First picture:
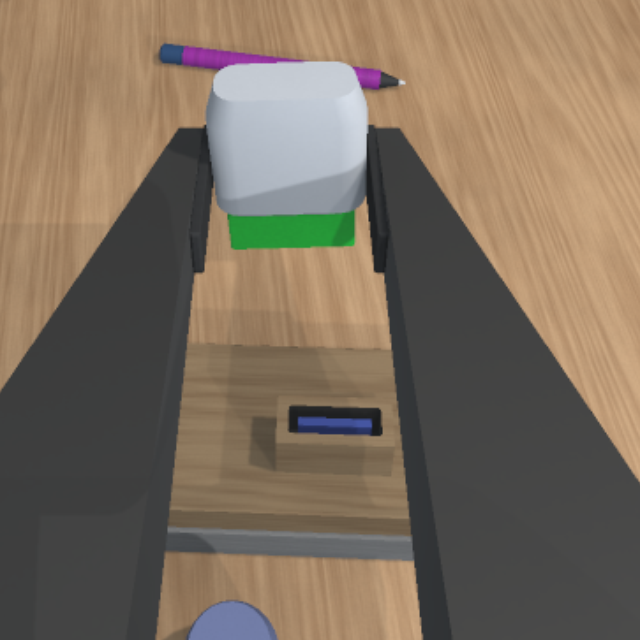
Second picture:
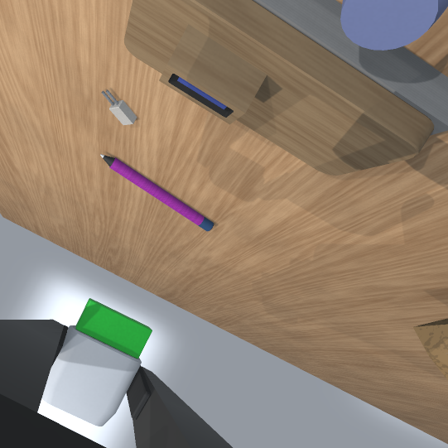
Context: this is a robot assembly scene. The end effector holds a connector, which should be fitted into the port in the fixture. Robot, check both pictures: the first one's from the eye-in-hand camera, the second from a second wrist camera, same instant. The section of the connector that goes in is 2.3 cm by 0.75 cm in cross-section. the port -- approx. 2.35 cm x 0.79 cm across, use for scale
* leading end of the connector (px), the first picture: (292, 233)
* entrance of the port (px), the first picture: (335, 420)
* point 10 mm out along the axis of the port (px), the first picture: (336, 396)
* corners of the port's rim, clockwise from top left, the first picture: (288, 405), (381, 408), (382, 436), (287, 432)
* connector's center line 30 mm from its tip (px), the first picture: (286, 111)
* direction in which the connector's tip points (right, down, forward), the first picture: [0.04, 0.77, 0.64]
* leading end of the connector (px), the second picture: (120, 313)
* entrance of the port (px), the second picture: (200, 96)
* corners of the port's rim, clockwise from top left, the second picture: (172, 72), (234, 111), (225, 118), (167, 82)
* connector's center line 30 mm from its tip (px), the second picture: (80, 392)
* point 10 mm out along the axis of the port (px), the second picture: (185, 124)
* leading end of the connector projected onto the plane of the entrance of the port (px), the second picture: (239, 101)
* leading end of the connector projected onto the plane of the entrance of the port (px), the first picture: (292, 458)
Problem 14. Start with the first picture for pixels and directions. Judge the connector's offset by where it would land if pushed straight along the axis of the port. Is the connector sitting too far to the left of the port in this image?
Yes
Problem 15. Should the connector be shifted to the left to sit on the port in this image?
No
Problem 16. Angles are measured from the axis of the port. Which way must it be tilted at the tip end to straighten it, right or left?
left
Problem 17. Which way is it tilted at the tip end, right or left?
right
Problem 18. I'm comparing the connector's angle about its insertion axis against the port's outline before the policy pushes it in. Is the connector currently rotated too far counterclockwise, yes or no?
Yes.
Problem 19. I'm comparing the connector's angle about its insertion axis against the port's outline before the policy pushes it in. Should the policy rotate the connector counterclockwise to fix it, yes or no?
No.
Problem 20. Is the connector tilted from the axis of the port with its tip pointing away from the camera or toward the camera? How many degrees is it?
away, 3°
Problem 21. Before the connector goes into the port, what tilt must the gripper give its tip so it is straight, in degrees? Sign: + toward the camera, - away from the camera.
+3°
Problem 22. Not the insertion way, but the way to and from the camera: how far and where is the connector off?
11.2 mm too close to the camera
